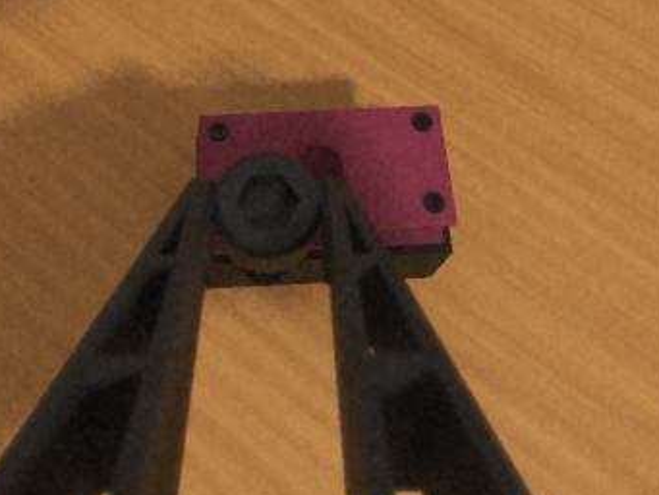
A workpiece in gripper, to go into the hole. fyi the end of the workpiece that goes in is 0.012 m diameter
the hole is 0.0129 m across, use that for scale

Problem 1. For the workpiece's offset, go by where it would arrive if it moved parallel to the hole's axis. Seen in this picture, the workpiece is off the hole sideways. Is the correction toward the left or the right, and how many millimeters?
Toward the right, 11 mm

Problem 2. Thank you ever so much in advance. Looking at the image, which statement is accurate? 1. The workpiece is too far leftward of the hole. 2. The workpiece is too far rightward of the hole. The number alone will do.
1

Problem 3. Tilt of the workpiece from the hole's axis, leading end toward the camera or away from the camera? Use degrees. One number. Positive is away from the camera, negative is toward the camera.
-1

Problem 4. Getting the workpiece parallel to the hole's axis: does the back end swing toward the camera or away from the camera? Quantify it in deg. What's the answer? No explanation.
1° toward

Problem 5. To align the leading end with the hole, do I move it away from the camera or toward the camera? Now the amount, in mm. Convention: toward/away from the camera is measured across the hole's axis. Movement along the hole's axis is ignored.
33 mm away

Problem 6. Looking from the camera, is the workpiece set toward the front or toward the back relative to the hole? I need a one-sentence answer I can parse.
It is set toward the front.
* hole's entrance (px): [319, 164]
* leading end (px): [265, 256]
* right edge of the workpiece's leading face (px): [292, 258]
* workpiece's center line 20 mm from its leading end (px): [266, 229]
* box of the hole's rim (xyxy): [296, 142, 343, 187]
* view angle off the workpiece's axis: 14°
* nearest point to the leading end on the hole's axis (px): [326, 118]
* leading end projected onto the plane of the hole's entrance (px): [268, 285]
